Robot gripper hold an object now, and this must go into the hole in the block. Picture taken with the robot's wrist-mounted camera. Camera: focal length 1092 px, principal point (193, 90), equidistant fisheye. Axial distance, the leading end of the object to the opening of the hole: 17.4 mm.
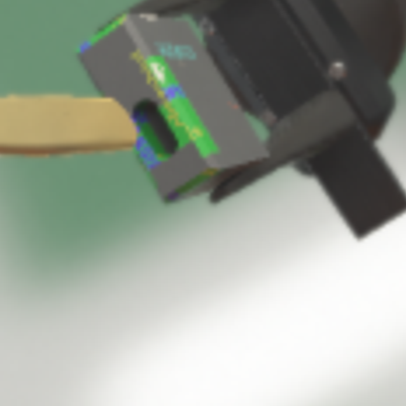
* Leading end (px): (127, 123)
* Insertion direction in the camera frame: [0.35, -0.02, 0.94]
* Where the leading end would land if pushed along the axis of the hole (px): (163, 119)
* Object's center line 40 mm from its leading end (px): (14, 126)
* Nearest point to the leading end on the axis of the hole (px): (119, 133)
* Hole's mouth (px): (155, 128)
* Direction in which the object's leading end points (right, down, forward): [0.37, 0.02, 0.93]
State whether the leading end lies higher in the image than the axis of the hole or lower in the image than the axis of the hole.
Higher
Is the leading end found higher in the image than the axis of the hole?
Yes
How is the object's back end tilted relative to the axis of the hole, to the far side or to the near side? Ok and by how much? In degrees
Far side, 1.1 deg
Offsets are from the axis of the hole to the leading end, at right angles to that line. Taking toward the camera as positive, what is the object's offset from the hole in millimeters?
1.9 mm
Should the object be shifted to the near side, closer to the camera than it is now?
No
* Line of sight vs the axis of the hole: 22.4 deg
